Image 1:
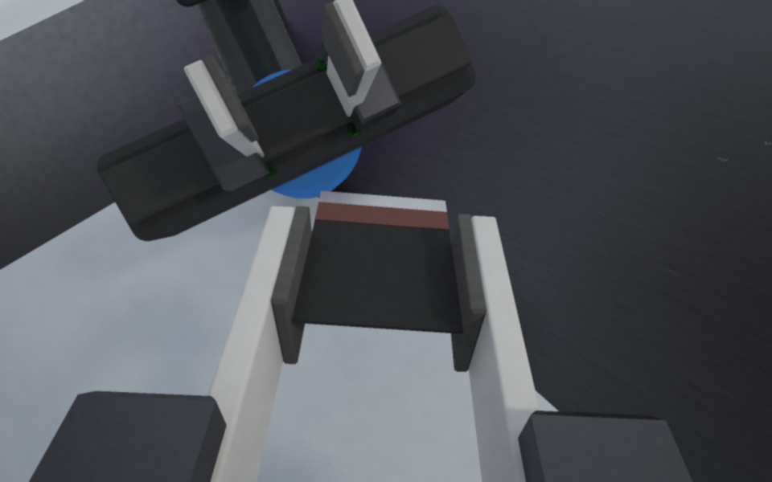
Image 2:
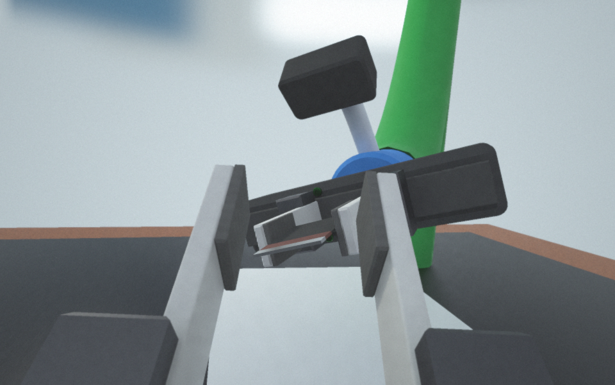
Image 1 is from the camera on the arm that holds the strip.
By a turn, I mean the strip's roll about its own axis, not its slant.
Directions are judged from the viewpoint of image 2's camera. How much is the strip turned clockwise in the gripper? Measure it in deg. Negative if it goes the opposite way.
-2
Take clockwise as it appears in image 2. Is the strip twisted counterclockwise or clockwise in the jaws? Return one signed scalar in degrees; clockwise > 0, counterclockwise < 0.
-2
